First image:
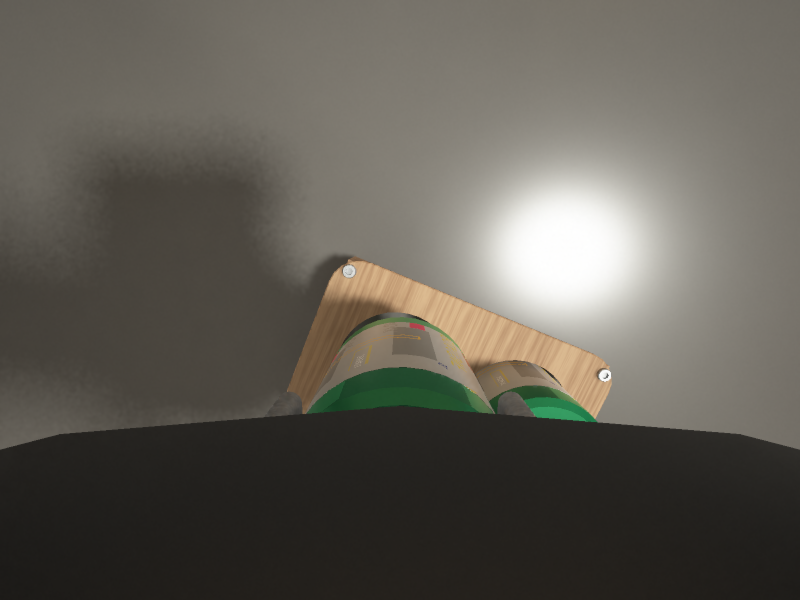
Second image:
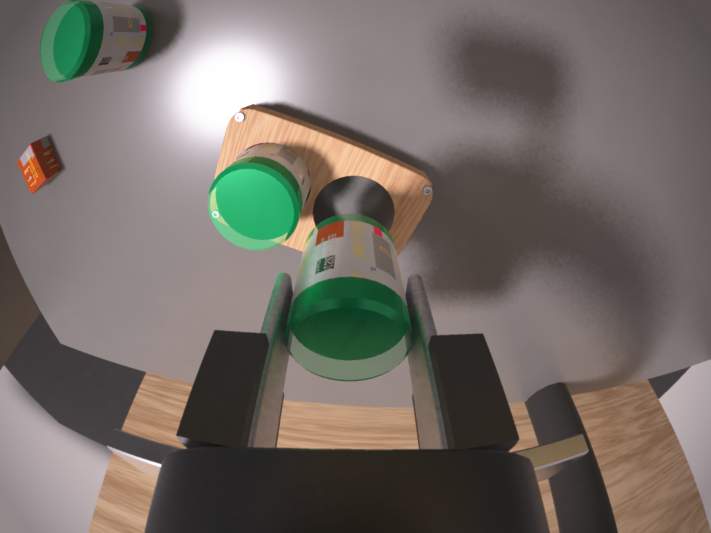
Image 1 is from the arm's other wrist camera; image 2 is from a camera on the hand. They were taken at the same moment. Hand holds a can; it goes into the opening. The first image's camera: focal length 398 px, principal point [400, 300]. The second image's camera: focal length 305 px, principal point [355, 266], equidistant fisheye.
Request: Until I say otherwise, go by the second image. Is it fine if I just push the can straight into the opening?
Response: Not yet. Shift the can 1.8 mm right and 5.5 mm closer to the camera. Then push it straight in.
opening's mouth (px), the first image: [395, 370]
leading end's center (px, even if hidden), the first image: [400, 384]
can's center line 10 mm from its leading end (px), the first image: [400, 398]
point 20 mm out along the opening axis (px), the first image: [394, 391]
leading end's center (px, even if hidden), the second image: [349, 252]
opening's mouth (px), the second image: [353, 214]
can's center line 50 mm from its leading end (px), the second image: [348, 336]
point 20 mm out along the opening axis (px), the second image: [353, 233]
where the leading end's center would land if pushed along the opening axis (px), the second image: [350, 223]
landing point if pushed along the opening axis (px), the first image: [400, 355]
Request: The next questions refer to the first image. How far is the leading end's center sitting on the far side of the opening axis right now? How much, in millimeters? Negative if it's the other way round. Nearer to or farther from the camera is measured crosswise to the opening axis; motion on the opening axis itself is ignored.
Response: -5.6
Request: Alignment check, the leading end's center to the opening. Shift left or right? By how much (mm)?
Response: left, 1.7 mm
